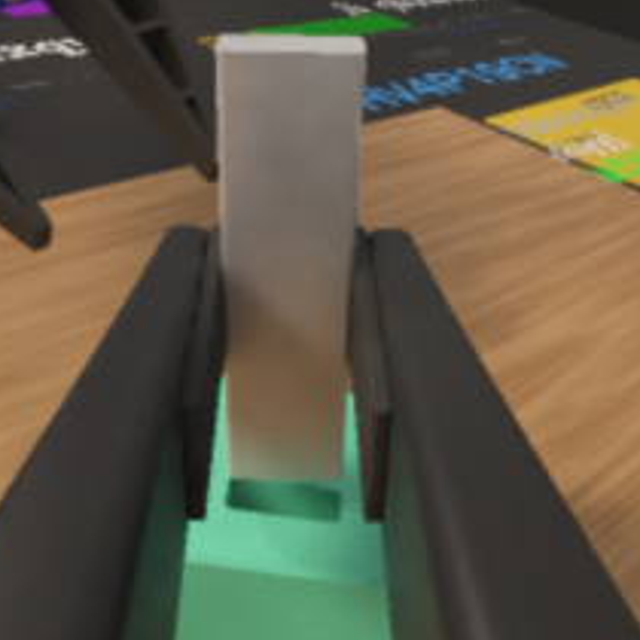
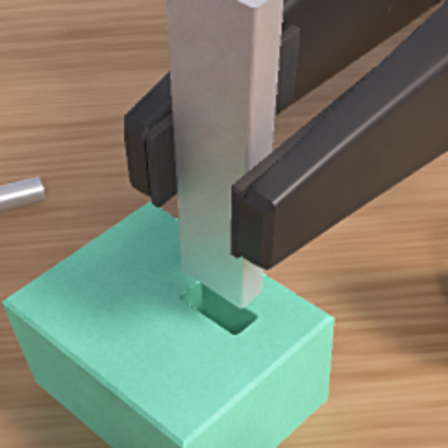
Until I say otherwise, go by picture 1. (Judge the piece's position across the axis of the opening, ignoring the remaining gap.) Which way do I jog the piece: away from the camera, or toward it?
away

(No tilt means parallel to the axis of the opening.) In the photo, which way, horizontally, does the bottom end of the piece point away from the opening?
Right

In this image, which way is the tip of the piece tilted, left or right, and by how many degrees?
Right, 6 degrees

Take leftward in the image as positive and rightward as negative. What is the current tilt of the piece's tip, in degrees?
-6°

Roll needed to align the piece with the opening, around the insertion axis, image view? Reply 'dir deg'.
cw 4

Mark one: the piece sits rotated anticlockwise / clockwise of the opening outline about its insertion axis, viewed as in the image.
anticlockwise

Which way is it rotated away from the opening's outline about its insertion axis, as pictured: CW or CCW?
CCW
